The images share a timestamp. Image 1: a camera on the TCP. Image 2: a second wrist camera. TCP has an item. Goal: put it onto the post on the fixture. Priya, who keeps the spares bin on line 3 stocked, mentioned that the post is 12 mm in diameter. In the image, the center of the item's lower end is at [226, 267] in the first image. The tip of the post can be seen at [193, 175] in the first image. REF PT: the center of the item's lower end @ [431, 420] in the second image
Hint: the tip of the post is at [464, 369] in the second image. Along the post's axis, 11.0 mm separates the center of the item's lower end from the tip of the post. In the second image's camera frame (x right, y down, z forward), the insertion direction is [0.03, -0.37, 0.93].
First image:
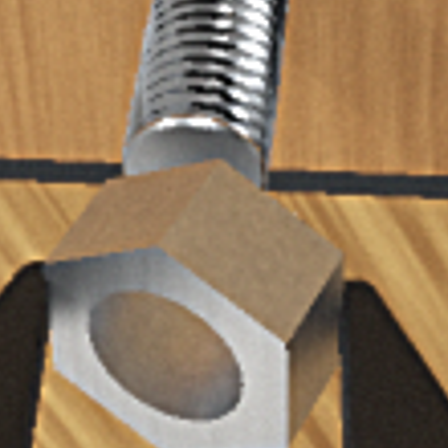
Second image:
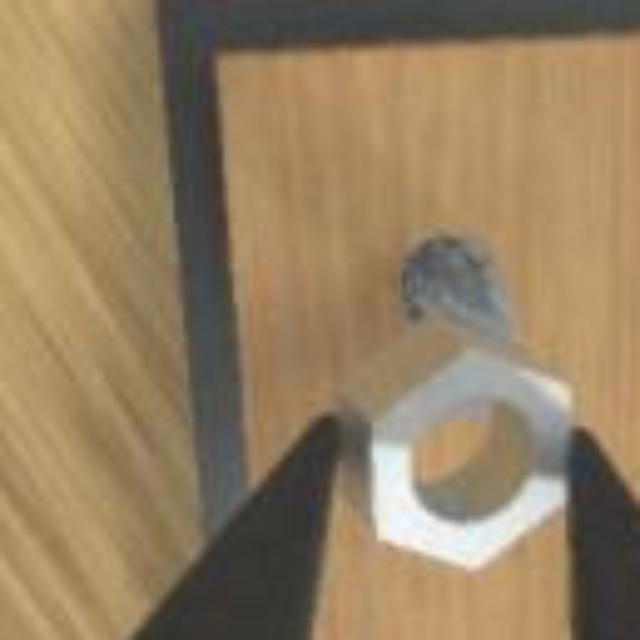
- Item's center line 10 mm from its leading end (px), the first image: [165, 355]
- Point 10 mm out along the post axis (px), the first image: [179, 265]
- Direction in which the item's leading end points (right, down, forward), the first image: [0.49, -0.63, 0.60]
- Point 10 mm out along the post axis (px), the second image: [469, 405]
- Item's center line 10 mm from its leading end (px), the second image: [472, 460]
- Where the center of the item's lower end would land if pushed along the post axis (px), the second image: [428, 379]
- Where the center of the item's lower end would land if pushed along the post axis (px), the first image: [239, 167]
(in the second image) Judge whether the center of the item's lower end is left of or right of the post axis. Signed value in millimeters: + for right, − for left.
-3.8
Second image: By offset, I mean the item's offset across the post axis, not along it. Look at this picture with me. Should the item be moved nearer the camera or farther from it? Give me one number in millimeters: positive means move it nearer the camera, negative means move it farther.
+0.7 mm
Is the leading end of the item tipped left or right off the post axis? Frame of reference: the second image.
Left
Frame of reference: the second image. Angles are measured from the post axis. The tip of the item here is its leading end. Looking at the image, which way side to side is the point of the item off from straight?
Left
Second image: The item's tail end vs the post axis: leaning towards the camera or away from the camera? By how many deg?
Away, 2.9 degrees
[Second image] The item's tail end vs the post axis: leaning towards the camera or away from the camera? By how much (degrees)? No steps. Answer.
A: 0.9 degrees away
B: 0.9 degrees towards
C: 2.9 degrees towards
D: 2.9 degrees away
D
